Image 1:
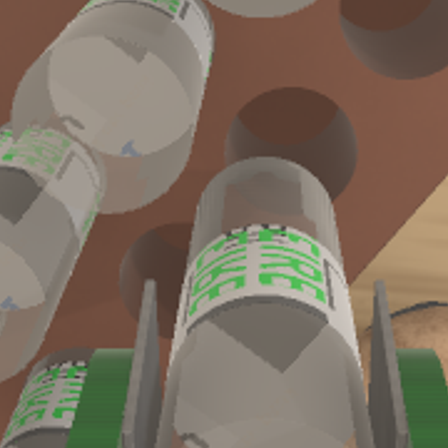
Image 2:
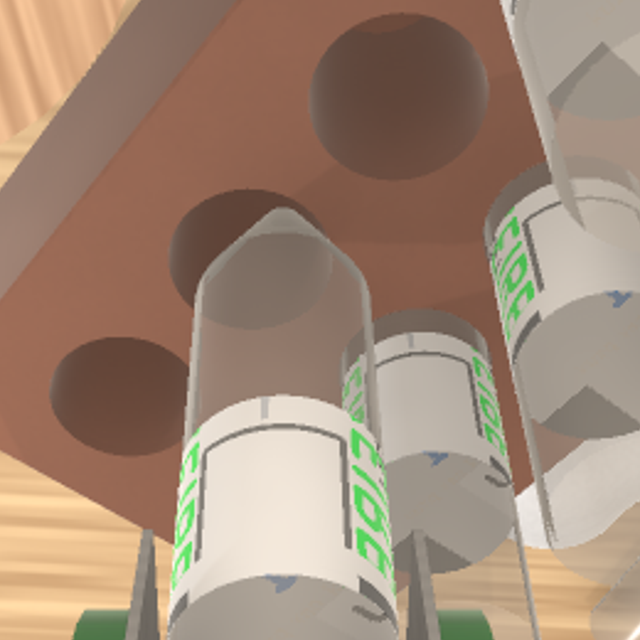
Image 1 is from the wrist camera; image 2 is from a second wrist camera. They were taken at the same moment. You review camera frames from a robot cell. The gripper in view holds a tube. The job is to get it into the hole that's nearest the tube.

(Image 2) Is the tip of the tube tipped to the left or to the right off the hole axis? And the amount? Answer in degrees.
0.0°

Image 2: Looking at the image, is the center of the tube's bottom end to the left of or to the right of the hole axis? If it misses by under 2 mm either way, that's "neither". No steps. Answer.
right

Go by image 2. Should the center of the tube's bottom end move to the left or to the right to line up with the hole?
left

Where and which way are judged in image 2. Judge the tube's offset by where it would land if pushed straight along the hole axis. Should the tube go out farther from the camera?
Yes

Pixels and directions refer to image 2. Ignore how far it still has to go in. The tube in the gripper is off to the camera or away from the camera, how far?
To the camera, 4.0 mm.
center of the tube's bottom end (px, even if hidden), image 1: (264, 186)
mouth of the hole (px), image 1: (291, 152)
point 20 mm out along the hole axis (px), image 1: (295, 208)
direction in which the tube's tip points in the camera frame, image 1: [0.00, -0.35, 0.94]
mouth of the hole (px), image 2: (250, 262)
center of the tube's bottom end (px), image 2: (282, 225)
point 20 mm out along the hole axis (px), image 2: (246, 396)
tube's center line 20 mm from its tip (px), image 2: (282, 358)
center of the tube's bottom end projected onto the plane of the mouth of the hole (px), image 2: (282, 224)
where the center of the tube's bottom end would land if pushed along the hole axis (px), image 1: (264, 186)
